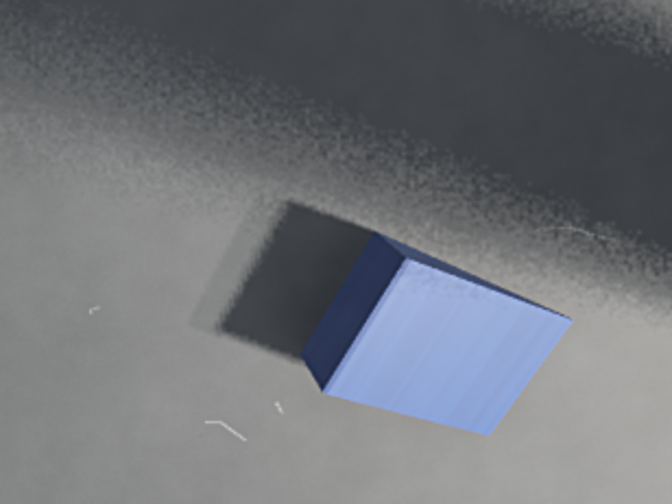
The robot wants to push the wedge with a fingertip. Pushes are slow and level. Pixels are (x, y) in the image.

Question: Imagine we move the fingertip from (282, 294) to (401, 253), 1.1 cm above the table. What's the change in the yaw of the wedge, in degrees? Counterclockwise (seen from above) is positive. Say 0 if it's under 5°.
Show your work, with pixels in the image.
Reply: In the image, it goes mostly right.
The center of mass is at (417, 336).
The push's line passes above the center of mass.
Pushing right, above the center of mass, turns it clockwise.
Answer: -21
